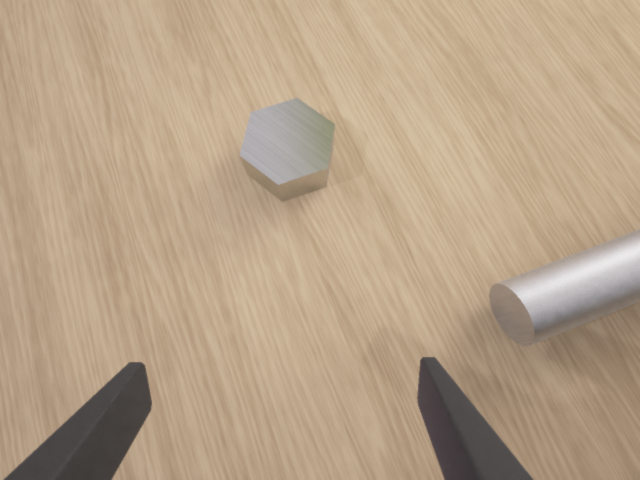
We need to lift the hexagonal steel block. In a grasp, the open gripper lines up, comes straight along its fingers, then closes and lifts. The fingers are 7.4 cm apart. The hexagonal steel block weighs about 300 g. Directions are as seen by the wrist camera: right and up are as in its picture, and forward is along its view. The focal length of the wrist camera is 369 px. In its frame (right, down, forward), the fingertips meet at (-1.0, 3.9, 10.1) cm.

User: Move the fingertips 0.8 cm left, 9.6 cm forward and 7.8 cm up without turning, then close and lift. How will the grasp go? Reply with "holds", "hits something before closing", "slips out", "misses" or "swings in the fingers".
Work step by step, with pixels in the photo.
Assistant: Open fingertips: (217, 168) and (355, 166)
Their height above the table: 1.1 cm
Way in: clear.
The fingers overlap it by 1.8 cm from their tips.
Width at the pads: 4.6 cm
Once gripped, the pads press on it about 5° from head-on.
Weight: about 300 g
Center of mass: (289, 150)
The pads can hold that.
Answer: holds

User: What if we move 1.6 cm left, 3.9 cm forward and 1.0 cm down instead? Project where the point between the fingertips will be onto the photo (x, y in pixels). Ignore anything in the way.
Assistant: (252, 368)

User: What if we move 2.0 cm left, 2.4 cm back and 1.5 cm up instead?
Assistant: (175, 355)

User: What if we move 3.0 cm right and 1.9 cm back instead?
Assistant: (412, 415)

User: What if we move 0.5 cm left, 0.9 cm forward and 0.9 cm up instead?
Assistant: (271, 341)

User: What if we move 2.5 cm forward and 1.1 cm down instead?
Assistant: (291, 387)

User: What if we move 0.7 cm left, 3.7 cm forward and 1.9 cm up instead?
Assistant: (274, 293)

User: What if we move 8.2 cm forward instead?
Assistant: (300, 318)

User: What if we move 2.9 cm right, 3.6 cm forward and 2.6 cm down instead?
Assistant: (370, 413)
